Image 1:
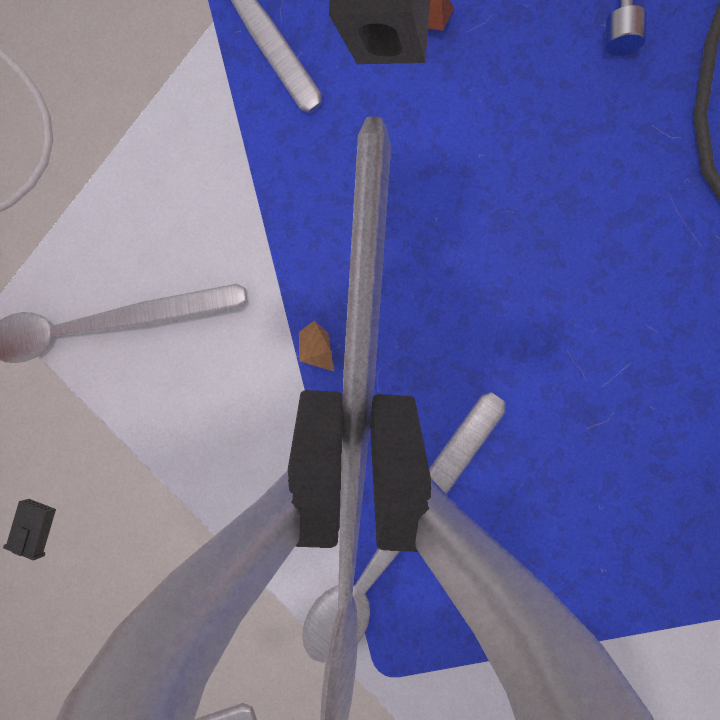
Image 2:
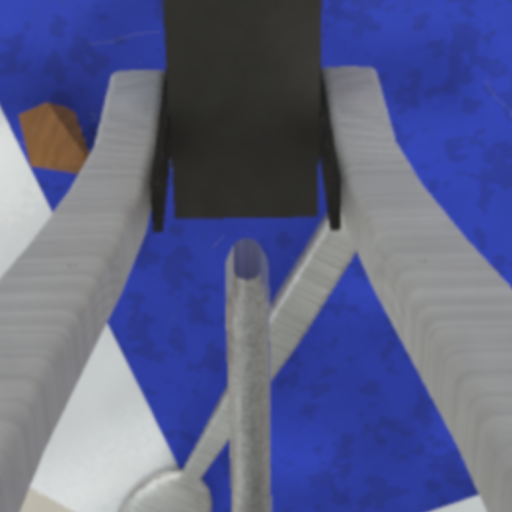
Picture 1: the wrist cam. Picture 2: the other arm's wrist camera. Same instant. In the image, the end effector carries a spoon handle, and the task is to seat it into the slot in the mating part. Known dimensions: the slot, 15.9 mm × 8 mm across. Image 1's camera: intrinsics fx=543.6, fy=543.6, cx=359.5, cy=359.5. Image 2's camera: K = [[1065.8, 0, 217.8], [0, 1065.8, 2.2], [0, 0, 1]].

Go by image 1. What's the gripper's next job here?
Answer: It's lined up and straight, so guide it straight in.
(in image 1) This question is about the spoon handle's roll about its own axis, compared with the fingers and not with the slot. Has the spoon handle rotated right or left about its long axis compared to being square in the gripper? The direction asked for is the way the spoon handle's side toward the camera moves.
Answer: left
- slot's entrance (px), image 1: (381, 41)
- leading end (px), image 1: (376, 122)
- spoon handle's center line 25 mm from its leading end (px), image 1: (368, 240)
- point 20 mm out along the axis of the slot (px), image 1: (374, 140)
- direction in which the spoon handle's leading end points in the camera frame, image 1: [0.06, -0.99, -0.15]
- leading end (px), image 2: (246, 258)
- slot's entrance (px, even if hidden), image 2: (244, 156)
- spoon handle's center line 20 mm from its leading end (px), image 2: (248, 372)
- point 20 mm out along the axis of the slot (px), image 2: (247, 282)
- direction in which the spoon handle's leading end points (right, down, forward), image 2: [-0.03, -0.89, -0.45]
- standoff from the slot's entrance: 16.2 mm
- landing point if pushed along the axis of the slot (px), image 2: (244, 155)
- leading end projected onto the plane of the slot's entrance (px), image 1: (381, 41)
